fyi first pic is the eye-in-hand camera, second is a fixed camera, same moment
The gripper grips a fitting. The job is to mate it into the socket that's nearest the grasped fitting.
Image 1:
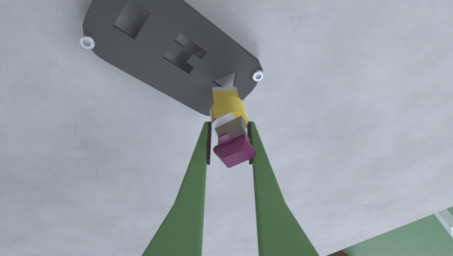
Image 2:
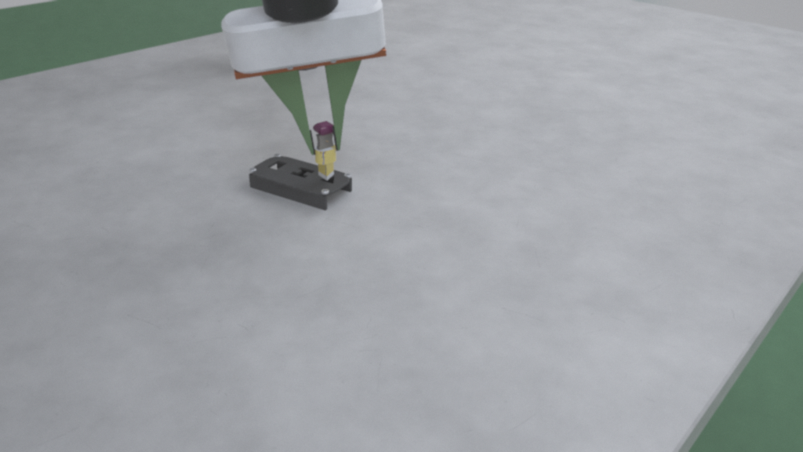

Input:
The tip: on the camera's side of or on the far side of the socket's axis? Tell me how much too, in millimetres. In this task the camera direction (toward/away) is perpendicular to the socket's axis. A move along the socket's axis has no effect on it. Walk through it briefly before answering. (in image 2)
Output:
Image 2: tip at (326, 176), socket at (329, 179)
Image 1: tip at (223, 92), socket at (227, 82)
Let g be the gap along the axis, d the offset away from image 2's camera, and s the offset to the right in image 2
s ≈ -2.2 mm
In image 2 it looks 2.9 mm out along the axis: 0.89 g + 0.45 d = 2.9
In image 1 it looks 4.9 mm out along the axis: 0.54 g - 0.81 d + 0.22 s = 4.9
Solving: g = 5.0 mm, d = -3.3 mm
Answer: 3.3 mm to the camera's side

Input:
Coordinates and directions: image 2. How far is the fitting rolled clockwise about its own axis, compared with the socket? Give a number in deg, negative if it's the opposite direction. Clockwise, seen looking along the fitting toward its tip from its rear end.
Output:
22

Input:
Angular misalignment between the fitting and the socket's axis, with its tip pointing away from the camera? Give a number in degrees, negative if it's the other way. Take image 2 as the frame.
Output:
0

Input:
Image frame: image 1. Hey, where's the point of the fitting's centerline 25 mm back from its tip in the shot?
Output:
(229, 119)

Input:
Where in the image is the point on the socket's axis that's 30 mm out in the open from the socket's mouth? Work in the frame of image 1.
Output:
(234, 114)

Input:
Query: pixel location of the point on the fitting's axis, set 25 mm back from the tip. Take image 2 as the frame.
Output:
(325, 151)

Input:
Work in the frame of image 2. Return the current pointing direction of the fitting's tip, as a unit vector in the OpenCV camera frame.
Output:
[-0.03, 0.85, 0.52]

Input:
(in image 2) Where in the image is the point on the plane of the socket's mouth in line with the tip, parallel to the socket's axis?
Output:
(326, 181)

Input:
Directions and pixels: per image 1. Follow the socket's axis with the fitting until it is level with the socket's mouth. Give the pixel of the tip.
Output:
(222, 87)

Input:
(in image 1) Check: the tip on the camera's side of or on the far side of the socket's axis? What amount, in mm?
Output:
2.7 mm to the far side

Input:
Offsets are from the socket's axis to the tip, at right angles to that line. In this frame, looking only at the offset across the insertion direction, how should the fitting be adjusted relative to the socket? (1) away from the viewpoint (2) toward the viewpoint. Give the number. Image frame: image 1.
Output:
2
